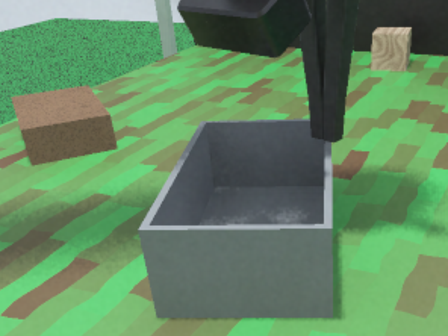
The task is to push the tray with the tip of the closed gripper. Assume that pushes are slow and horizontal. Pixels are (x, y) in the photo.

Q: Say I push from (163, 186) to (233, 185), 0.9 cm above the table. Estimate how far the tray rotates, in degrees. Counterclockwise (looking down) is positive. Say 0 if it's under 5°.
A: -16
